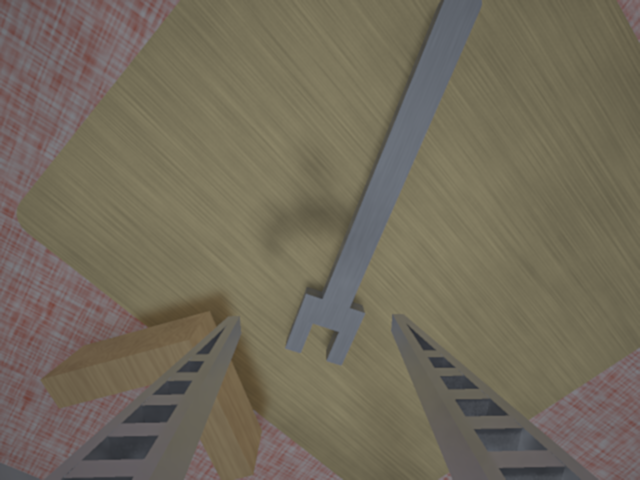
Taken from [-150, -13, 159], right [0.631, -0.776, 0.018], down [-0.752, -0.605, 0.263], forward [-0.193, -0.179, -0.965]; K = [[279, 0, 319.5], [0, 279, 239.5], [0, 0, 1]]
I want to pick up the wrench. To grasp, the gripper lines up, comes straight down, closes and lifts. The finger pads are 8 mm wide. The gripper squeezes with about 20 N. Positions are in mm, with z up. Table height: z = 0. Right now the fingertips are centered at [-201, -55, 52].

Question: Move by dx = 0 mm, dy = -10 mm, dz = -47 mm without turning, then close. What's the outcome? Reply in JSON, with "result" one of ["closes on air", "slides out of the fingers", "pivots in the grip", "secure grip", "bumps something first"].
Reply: {"result": "pivots in the grip"}

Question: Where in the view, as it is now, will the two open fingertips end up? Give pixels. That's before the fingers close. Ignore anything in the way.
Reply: [275, 290] and [383, 289]

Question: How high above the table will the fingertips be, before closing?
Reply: 5 mm

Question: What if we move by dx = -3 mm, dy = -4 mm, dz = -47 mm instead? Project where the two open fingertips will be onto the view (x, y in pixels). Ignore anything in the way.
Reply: [263, 288] and [372, 287]

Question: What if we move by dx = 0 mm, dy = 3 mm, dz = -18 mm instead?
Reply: [244, 301] and [377, 299]

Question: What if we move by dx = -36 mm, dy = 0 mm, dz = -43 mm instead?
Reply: [225, 325] and [332, 324]

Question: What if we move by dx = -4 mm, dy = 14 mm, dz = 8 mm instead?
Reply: [200, 323] and [364, 321]
